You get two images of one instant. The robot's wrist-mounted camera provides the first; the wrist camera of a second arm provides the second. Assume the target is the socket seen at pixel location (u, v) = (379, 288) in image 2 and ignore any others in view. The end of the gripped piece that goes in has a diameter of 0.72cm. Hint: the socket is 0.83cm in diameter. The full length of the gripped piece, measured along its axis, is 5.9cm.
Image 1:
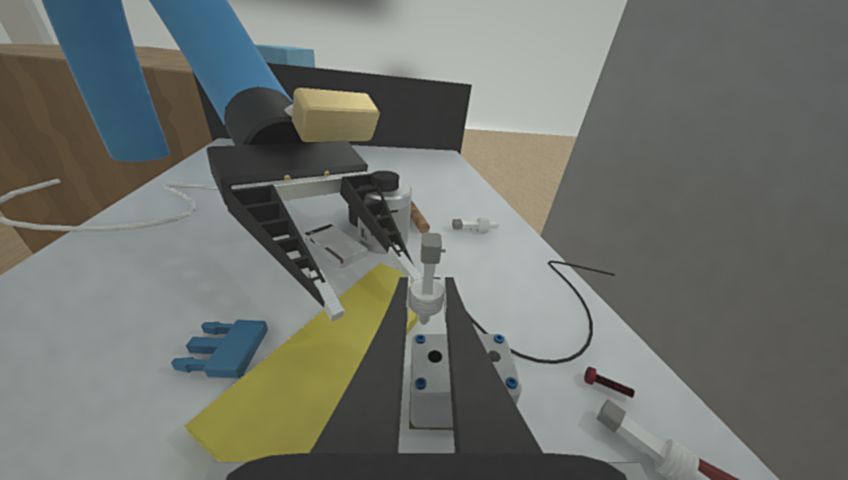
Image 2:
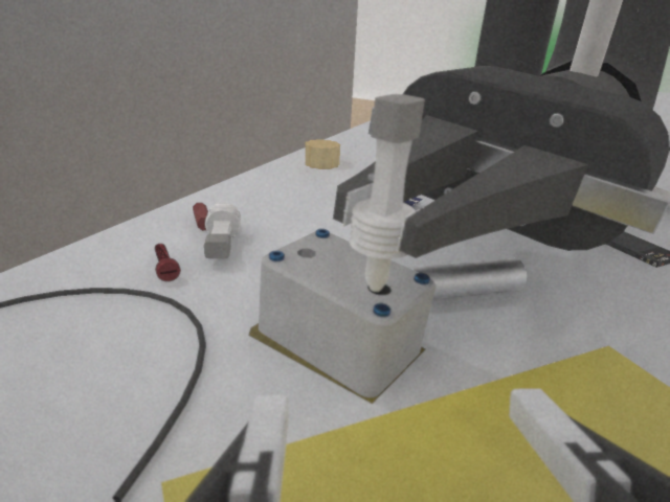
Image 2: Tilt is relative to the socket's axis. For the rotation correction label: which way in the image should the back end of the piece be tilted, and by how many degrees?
Right, 2°
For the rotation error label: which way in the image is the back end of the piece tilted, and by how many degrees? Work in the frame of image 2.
Left, 2°
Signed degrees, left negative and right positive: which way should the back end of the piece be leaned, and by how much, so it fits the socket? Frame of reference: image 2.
+2°
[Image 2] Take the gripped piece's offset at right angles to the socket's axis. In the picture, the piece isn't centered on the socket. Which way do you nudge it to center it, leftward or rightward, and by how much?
Rightward, 1.4 mm
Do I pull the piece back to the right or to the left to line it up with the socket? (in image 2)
right
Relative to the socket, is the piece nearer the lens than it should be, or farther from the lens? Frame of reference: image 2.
Nearer
